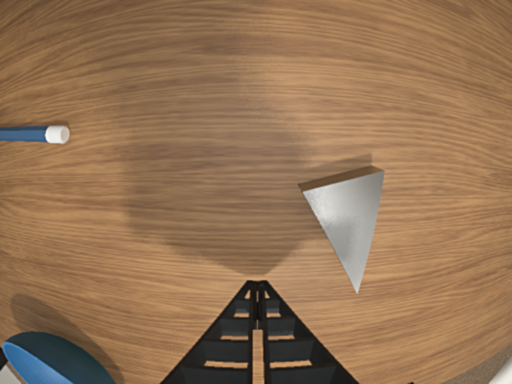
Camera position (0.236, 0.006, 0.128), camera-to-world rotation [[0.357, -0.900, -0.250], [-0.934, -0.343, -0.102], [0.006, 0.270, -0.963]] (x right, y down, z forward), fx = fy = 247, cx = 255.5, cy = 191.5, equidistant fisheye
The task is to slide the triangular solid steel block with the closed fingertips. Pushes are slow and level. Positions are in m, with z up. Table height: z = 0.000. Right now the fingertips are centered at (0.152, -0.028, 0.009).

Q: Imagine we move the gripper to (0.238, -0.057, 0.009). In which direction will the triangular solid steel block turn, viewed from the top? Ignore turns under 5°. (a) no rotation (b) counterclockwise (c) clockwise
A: c

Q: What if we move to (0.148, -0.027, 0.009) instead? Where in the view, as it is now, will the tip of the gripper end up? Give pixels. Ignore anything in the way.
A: (253, 289)

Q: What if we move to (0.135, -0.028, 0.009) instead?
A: (246, 304)

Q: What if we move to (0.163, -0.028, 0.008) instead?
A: (263, 268)
